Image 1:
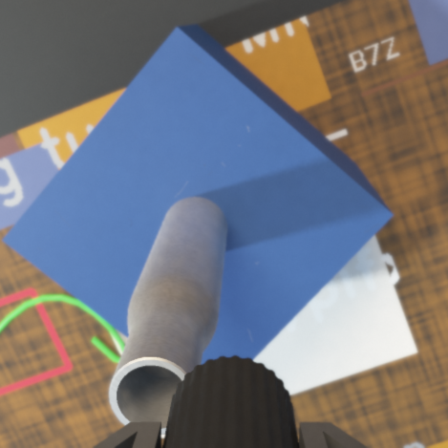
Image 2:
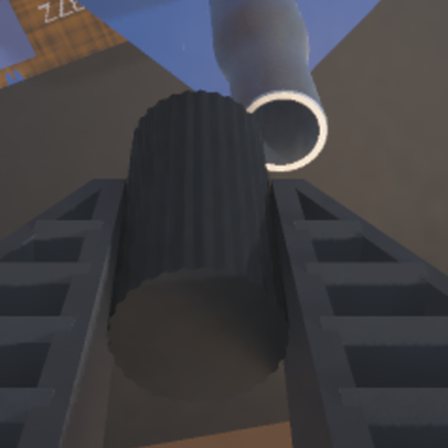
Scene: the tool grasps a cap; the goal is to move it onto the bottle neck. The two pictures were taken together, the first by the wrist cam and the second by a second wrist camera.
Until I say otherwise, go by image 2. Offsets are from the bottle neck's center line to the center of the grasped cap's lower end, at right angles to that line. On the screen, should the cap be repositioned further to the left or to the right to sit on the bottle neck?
It should be repositioned further to the right.
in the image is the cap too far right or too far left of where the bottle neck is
too far left
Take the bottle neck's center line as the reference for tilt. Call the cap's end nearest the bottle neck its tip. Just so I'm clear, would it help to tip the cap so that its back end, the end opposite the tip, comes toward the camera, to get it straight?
Yes
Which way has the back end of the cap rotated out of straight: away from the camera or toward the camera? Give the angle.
Away from the camera, 4°
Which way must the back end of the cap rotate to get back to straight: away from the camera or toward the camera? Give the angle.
Toward the camera, 4°
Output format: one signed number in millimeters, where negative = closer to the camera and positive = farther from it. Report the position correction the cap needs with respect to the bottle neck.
2
